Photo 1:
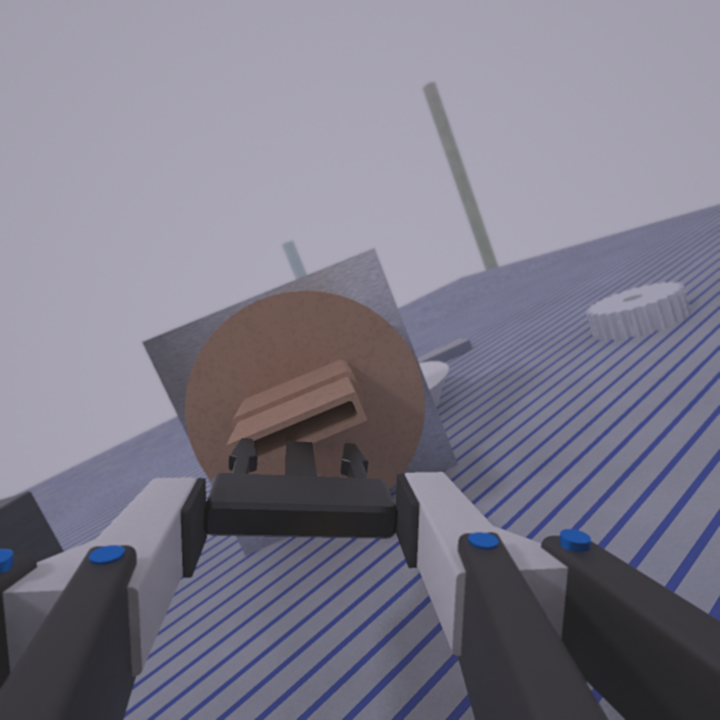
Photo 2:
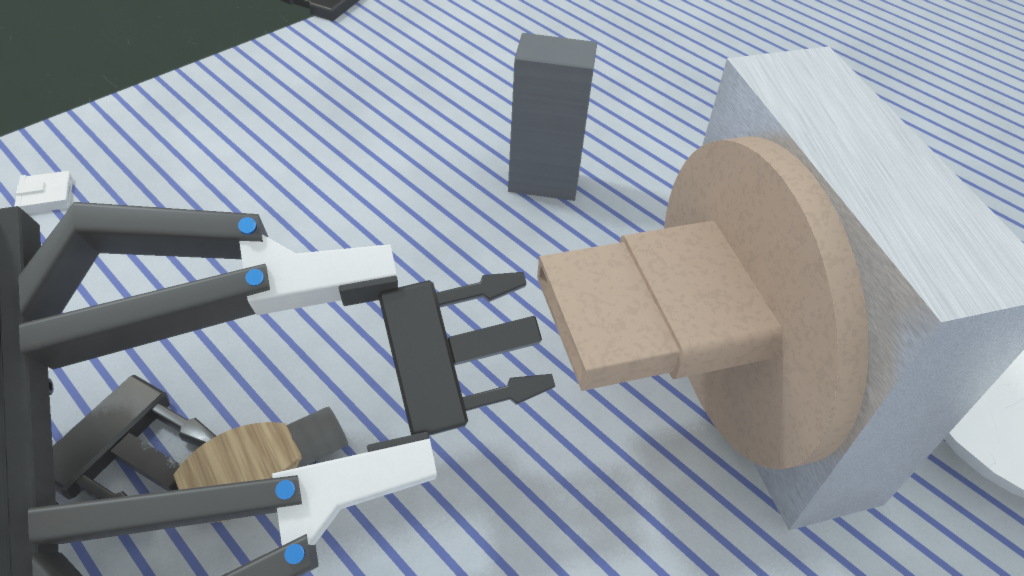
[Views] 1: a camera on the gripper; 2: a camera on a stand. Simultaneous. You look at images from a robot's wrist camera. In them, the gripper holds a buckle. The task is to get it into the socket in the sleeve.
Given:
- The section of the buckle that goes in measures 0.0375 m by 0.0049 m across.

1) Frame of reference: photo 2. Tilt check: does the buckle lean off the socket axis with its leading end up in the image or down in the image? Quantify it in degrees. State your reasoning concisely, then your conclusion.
Leading end at (538, 329)
30 mm back along its center line: (434, 355)
If it were straight, that would be at (433, 349)
The difference has a component of 6.6 px down in the image
At about 3.64 px/mm, that's 6.6 / 3.64 = 1.8 mm
Its back end leans asin(1.8 / 30) = 3° that way, so its leading end points up in the image
=> Up, 3 degrees

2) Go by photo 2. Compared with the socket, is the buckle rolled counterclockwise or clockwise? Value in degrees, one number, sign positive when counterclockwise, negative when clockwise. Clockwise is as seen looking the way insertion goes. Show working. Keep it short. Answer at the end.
Across its leading end, its midline runs from (522, 273) to (554, 387)
Matched to the socket, that would run from (521, 286) to (556, 377)
So it's rolled about 28° clockwise
=> -28

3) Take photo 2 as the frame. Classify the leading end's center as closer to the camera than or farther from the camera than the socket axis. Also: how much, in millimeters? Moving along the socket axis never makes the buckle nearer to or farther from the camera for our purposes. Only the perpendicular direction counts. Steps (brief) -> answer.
Photo 2: leading end at (538, 329), socket at (559, 320)
Photo 1: leading end at (298, 448), socket at (296, 432)
Let g be the gap along the axis, d the offset away from photo 2's camera, and s the offset downward in photo 2
s ≈ 1.4 mm
In photo 2 it looks 6.4 mm out along the axis: 0.97 g + 0.26 d = 6.4
In photo 1 it looks 4.5 mm out along the axis: 0.28 g + 0.95 d + 0.17 s = 4.5
Solving: g = 5.9 mm, d = 2.8 mm
=> Farther, 2.8 mm

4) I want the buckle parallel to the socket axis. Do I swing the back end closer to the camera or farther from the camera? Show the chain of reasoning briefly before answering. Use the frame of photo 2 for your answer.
If it were straight, the buckle would be seen about 77° from end-on
It's seen about 81° from end-on
Its back end leans 81 - 77 = 4° farther from the camera, so its leading end points closer to the camera
=> Closer

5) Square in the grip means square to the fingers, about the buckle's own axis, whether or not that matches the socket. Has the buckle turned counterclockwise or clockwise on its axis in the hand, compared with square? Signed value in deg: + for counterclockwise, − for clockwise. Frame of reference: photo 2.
-5
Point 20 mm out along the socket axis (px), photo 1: (295, 454)
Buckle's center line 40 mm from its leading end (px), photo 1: (303, 520)
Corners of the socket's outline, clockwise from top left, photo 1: (233, 449), (351, 399), (358, 416), (241, 466)
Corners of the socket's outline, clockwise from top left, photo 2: (540, 264), (582, 369), (580, 381), (539, 278)
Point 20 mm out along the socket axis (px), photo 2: (490, 333)
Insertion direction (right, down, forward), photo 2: [0.96, -0.17, 0.21]
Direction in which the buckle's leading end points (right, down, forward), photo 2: [0.96, -0.23, 0.15]
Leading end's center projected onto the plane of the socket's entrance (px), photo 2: (557, 325)
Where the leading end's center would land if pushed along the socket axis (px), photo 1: (298, 442)
